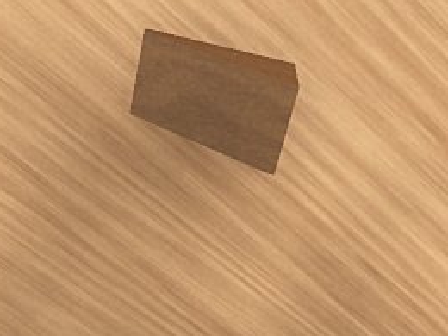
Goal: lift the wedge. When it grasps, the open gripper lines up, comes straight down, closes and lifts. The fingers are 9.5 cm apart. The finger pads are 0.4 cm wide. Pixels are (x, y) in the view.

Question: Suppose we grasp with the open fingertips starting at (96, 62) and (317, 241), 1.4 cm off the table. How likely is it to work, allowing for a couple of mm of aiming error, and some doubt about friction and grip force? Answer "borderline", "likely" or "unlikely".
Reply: unlikely
